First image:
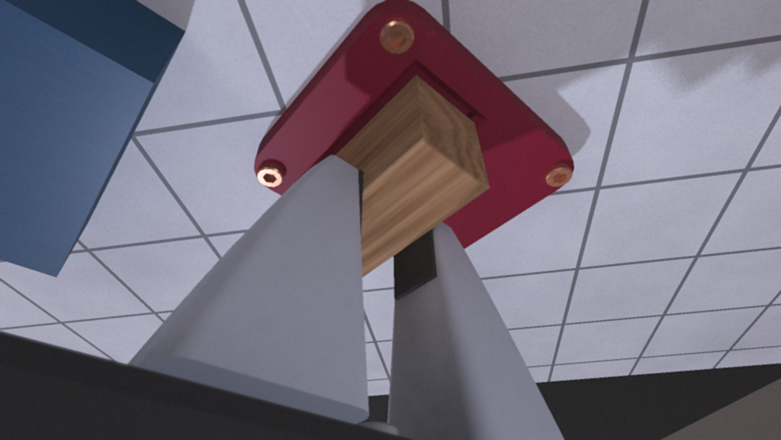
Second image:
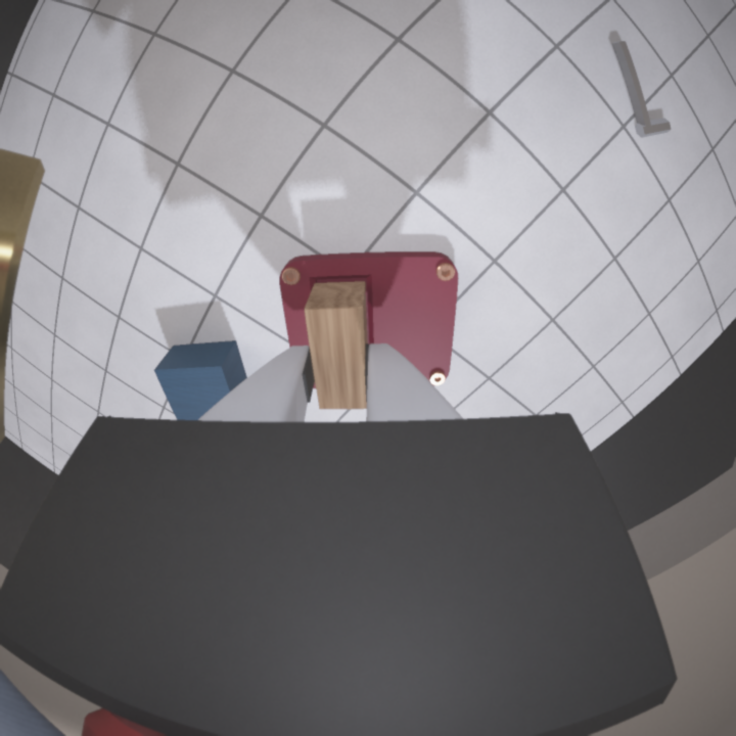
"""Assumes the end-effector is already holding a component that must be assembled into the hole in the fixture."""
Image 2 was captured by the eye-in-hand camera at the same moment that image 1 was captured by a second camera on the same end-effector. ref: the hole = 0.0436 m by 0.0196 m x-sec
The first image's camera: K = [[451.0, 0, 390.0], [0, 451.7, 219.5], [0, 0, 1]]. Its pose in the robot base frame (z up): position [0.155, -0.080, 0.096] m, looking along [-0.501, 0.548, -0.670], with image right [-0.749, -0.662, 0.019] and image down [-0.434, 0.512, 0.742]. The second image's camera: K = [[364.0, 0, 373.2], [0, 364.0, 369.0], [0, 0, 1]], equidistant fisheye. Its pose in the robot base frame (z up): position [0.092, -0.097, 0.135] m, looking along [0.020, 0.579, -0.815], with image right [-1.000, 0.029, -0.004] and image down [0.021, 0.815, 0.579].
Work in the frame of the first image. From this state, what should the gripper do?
It's lined up and straight, so push it straight in.
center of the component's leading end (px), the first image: (383, 156)
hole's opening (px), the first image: (384, 154)
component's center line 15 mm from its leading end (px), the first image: (384, 198)
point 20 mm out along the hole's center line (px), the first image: (384, 212)
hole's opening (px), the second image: (344, 331)
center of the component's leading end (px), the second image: (343, 332)
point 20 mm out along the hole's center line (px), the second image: (340, 358)
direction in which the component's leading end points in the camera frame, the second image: [0.01, -0.58, 0.81]
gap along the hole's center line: 1 mm
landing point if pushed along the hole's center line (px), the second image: (343, 330)
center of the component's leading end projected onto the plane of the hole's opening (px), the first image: (383, 153)
